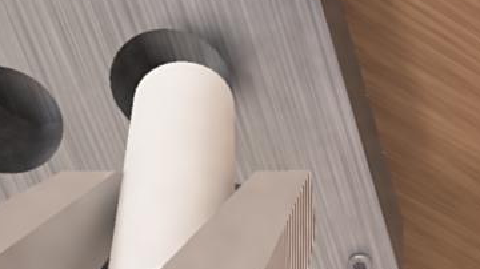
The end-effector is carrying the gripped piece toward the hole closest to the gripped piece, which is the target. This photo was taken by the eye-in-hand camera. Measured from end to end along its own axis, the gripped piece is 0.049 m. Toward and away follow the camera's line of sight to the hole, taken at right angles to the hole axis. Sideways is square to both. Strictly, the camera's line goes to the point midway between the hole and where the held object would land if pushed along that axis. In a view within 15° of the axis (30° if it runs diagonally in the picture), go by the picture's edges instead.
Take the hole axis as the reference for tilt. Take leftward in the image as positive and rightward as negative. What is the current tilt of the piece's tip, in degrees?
8.7°
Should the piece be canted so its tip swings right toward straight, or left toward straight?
Right
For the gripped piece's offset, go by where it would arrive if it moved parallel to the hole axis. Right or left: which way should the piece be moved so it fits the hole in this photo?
left
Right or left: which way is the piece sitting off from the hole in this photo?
right
